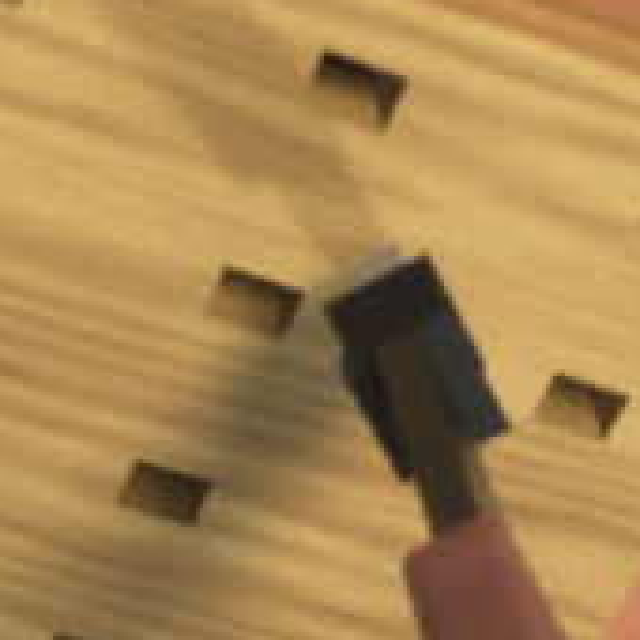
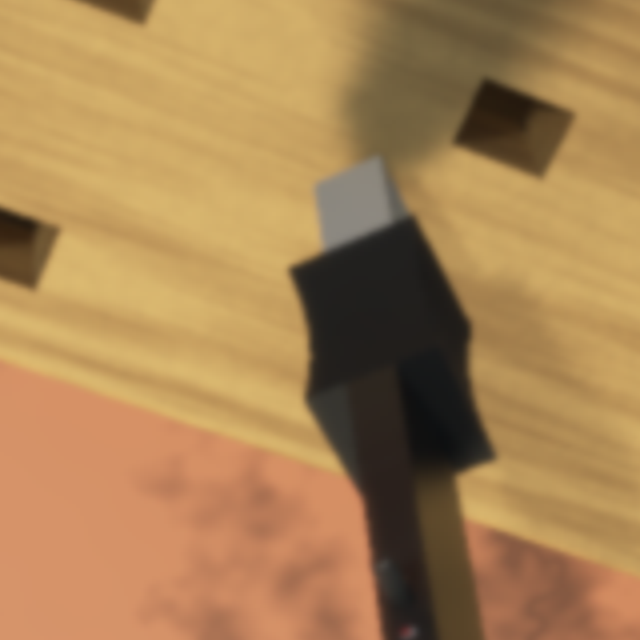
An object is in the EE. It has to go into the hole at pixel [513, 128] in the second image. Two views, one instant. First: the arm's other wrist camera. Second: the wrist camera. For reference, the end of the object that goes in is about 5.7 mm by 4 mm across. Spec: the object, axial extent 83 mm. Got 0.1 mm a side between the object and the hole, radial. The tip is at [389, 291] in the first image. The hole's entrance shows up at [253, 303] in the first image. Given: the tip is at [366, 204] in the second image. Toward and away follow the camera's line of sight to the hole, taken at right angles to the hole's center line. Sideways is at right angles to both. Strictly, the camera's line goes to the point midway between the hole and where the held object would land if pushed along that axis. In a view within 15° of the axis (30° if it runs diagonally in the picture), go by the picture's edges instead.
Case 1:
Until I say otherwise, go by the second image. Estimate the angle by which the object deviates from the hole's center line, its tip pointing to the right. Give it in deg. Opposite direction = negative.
5

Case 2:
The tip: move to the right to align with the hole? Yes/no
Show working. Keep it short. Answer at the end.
Tip at [366, 204], hole at [513, 128]
Gap along the axis ≈ 3.5 mm
Pushed straight in, it lands at [358, 179]
Its miss has a component of 163.4 px to the left
Scale that way ≈ 17.92 px/mm
Offset = 163.4 / 17.92 = 9.1 mm
So: Yes

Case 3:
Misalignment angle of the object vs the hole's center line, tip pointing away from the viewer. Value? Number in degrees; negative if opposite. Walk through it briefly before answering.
If it were straight, the object would be seen about 25° from end-on
It's seen about 37° from end-on
Its back end leans 37 - 25 = 12° away from the viewer, so its tip points toward the viewer
So: -12

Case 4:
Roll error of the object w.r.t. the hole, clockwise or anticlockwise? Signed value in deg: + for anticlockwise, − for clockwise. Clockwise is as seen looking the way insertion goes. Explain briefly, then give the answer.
Across its tip, its midline runs from [333, 218] to [399, 190]
Matched to the hole, that would run from [350, 232] to [382, 176]
So it's rolled about 41° clockwise
So: -41

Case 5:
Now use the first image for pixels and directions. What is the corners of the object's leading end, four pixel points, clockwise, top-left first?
[342, 269], [397, 241], [435, 313], [381, 341]

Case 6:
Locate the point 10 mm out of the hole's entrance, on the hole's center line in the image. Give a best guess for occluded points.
[262, 386]

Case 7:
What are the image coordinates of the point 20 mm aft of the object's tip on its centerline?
[428, 404]

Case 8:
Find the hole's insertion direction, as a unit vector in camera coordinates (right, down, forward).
[-0.06, -0.60, 0.80]

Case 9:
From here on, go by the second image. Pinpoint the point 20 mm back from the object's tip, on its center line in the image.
[403, 442]

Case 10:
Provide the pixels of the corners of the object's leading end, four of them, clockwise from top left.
[312, 181], [379, 152], [418, 227], [353, 255]

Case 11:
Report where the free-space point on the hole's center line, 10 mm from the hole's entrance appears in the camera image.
[544, 201]

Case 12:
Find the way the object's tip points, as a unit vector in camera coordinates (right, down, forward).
[-0.05, -0.76, 0.65]

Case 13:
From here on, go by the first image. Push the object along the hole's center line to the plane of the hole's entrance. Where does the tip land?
[383, 264]

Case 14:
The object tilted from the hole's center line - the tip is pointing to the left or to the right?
Left

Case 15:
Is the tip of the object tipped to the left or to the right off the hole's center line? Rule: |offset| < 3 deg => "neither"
neither
